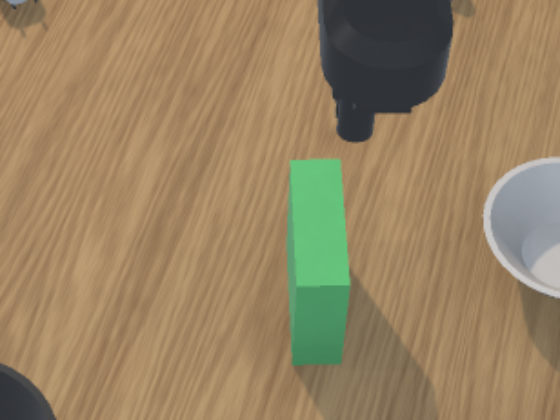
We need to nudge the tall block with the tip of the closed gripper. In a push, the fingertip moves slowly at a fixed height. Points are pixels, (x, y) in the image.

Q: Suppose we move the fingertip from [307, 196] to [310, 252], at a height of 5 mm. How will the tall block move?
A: It slides along with almost no turn.

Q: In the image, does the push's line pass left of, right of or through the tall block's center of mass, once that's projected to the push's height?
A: Through it

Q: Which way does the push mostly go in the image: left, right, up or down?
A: down
